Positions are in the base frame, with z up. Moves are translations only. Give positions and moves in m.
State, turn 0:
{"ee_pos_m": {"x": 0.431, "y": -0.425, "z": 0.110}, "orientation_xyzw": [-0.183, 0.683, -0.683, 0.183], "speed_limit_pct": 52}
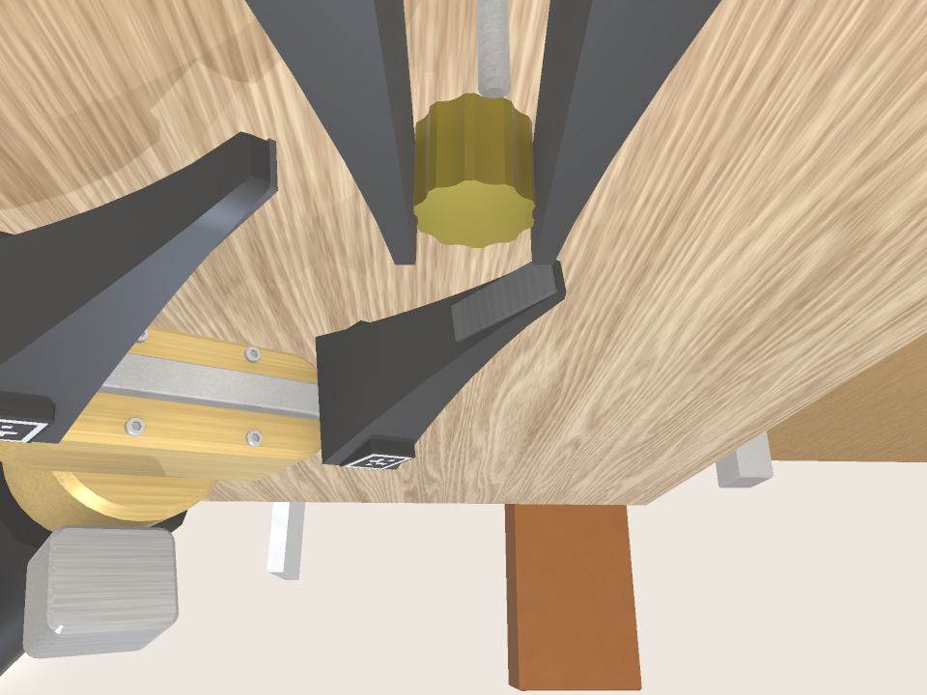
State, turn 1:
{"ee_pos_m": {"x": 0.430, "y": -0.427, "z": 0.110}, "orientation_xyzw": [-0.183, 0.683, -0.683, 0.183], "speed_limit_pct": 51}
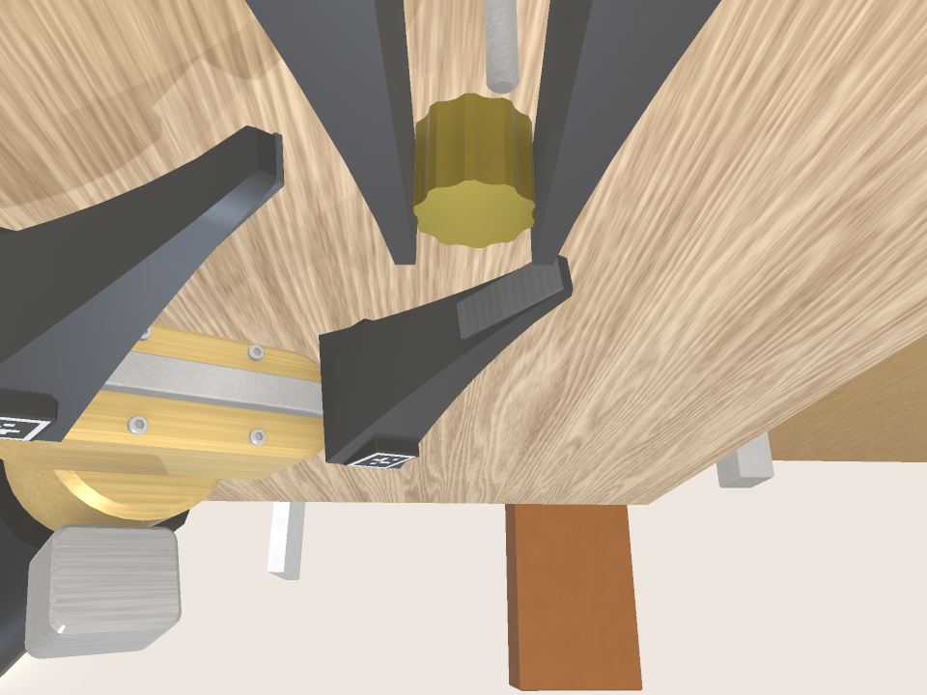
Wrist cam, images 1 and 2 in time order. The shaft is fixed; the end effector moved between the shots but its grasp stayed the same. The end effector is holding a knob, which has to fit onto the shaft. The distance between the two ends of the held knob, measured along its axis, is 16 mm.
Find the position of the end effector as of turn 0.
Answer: {"x": 0.431, "y": -0.425, "z": 0.110}
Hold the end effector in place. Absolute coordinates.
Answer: {"x": 0.430, "y": -0.427, "z": 0.110}
